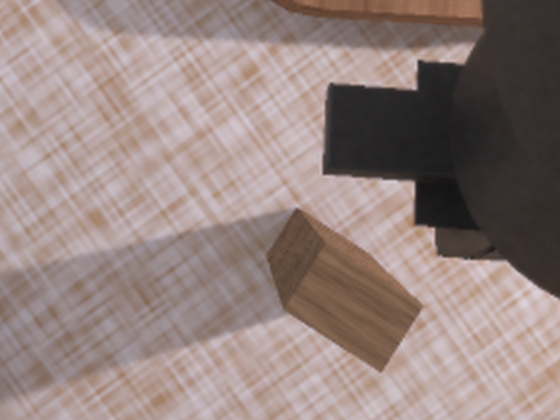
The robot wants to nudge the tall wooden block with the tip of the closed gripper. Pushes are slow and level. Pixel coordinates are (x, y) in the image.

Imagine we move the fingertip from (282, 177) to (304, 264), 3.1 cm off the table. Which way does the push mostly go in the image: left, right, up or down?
down

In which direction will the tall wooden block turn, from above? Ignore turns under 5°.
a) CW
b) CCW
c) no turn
b
